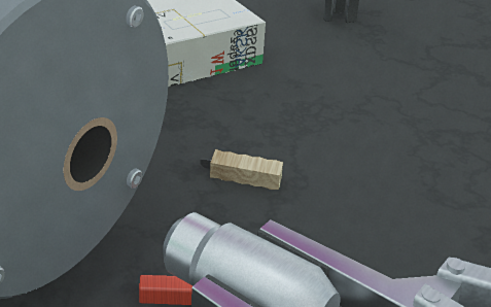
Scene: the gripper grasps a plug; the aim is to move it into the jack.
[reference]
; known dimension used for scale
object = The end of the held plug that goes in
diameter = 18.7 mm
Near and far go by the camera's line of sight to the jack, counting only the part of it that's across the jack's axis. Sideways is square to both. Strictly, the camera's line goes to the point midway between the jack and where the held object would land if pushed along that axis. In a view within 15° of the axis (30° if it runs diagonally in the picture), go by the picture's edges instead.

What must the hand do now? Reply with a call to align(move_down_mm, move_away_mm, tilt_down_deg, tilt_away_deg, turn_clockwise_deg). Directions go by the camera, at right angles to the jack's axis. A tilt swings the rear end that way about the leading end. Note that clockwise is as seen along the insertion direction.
align(-9.6, -10.4, 2, -2, 0)
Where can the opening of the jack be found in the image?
[91, 154]
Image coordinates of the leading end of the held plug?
[176, 238]
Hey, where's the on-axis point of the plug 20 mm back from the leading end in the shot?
[234, 270]
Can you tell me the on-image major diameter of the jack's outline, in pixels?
61
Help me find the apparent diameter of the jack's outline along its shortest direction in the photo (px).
35
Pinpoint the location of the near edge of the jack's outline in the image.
[75, 145]
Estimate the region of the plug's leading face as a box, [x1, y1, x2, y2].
[162, 217, 188, 259]
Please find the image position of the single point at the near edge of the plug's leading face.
[167, 234]
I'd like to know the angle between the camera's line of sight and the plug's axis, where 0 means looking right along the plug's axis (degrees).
64
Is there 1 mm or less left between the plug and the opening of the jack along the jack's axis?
no
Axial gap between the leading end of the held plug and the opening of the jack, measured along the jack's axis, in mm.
33.6 mm
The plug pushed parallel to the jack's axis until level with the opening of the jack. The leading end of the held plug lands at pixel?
[92, 190]
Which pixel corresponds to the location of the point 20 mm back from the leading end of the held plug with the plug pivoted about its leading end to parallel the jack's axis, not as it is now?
[232, 271]
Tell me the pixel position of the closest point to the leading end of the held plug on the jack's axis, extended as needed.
[176, 200]
